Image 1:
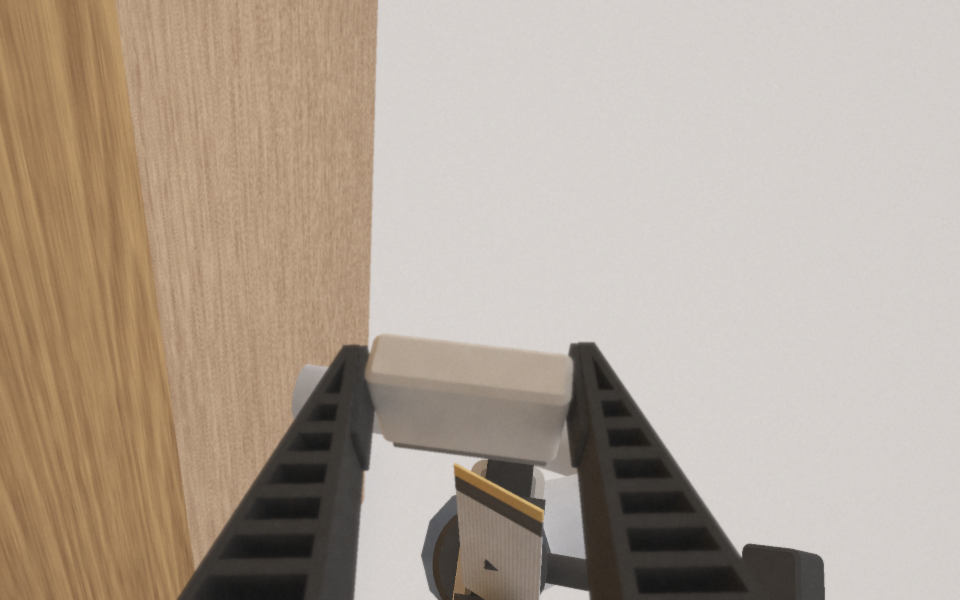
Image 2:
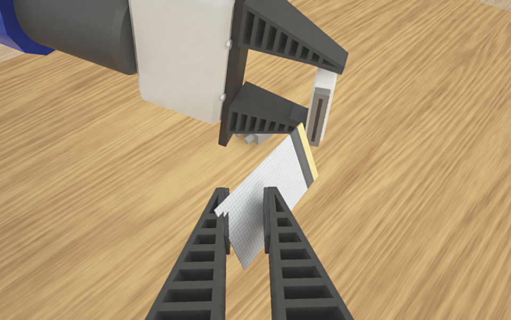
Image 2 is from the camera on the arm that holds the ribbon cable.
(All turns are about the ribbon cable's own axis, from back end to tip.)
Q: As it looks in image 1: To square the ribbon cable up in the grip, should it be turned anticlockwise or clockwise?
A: anticlockwise
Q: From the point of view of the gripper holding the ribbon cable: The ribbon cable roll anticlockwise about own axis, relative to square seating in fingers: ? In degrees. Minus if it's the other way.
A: 23.8
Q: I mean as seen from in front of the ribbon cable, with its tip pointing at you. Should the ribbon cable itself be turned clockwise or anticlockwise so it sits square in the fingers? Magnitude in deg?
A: anticlockwise, 23.8°
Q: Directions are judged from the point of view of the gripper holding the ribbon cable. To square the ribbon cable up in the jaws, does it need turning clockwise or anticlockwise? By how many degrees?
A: clockwise, 23.8°
